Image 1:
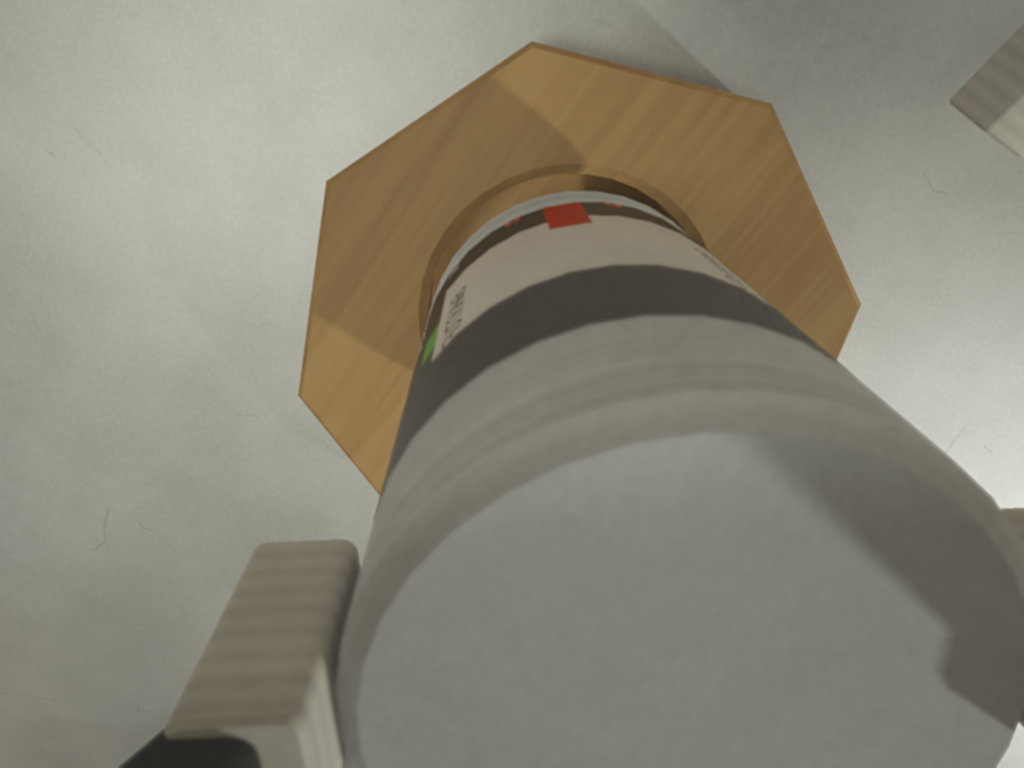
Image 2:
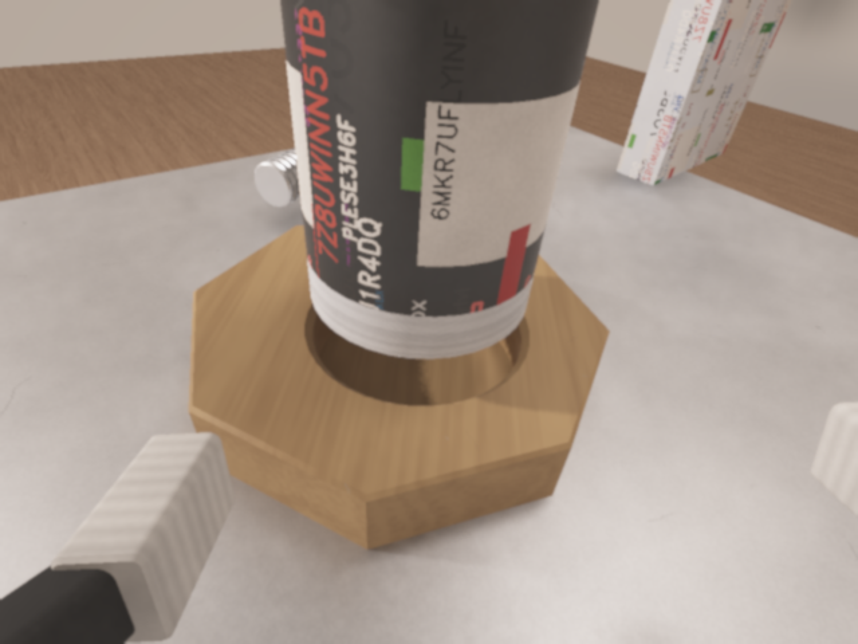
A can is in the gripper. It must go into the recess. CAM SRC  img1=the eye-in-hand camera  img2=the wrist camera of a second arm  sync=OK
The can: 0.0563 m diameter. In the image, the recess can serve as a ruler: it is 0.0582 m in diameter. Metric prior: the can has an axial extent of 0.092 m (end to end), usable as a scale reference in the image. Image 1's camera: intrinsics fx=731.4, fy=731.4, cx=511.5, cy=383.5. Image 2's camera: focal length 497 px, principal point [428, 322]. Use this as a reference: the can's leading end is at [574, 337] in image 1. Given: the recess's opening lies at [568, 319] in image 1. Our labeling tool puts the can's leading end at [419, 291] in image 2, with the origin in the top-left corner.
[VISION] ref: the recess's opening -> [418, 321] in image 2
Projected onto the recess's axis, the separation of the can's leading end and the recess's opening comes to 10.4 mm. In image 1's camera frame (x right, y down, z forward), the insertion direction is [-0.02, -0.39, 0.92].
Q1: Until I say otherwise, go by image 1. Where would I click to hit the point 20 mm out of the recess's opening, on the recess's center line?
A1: [579, 353]
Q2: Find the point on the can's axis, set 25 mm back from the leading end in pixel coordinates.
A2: [589, 388]
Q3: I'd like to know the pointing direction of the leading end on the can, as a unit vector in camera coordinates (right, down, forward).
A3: [-0.02, -0.39, 0.92]
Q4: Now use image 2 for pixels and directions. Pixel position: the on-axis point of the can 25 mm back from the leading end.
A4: [425, 204]
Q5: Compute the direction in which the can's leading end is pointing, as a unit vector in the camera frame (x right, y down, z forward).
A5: [-0.07, 0.77, 0.63]
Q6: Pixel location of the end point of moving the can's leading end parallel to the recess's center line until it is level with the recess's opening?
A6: [417, 321]
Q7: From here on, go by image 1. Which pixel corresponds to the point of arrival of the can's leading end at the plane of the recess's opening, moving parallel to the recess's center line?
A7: [569, 320]
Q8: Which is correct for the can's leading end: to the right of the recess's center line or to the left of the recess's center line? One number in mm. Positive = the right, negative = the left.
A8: 0
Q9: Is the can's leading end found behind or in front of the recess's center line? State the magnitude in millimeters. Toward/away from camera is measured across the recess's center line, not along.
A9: 0 mm
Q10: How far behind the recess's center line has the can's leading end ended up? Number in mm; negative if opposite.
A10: 0
